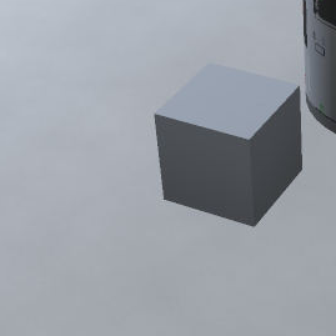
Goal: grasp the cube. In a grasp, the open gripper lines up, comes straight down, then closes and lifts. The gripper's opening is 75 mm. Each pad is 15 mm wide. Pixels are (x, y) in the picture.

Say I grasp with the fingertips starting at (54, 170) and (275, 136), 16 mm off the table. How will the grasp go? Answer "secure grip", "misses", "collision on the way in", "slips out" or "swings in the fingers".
collision on the way in
